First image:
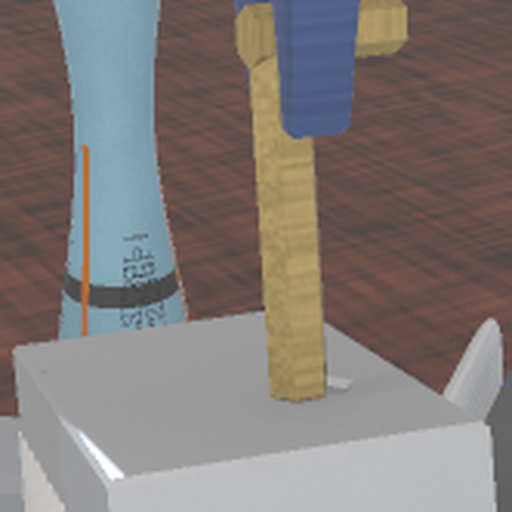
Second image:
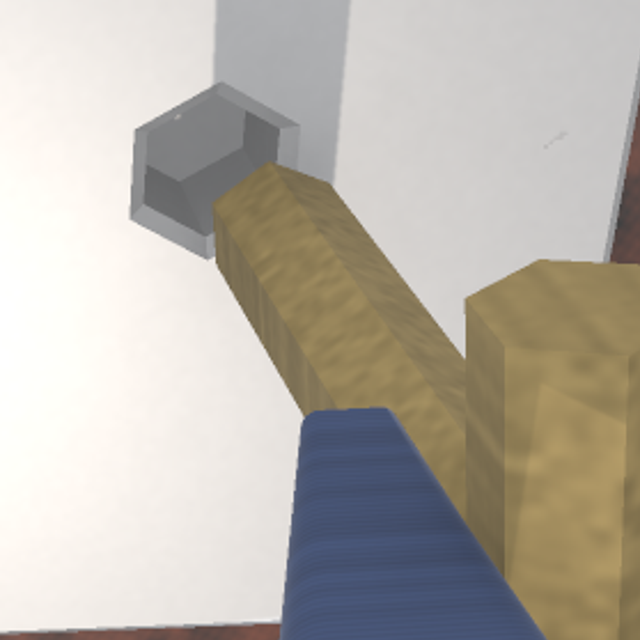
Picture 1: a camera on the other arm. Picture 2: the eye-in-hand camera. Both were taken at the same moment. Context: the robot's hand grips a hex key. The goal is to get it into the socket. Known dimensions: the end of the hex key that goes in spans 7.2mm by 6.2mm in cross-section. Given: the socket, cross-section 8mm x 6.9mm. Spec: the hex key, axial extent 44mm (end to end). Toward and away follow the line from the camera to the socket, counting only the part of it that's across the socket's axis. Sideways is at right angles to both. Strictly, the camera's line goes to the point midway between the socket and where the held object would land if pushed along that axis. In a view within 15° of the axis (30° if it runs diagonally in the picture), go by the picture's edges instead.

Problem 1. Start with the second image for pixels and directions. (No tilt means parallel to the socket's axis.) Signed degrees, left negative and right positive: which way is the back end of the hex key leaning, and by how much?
+2°

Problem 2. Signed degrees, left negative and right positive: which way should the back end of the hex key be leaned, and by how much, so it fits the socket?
-2°
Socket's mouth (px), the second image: (214, 172)
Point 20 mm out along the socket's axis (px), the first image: (299, 215)
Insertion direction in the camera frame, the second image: [-0.06, -0.49, 0.87]

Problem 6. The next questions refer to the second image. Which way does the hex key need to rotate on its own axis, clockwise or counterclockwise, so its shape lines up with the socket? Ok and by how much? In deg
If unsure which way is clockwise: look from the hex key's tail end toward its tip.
8° clockwise
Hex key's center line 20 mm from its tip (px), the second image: (387, 396)
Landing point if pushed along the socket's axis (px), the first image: (299, 396)
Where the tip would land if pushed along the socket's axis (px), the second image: (269, 219)
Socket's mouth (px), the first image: (313, 386)
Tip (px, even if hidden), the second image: (270, 221)
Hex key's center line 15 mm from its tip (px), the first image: (291, 265)
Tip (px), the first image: (299, 394)

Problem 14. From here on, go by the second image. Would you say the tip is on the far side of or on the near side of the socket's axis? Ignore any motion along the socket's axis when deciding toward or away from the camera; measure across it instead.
Far side

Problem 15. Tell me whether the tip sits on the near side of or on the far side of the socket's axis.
Far side

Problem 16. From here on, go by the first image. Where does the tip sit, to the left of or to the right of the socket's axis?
Left

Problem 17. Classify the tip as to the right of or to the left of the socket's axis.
Left
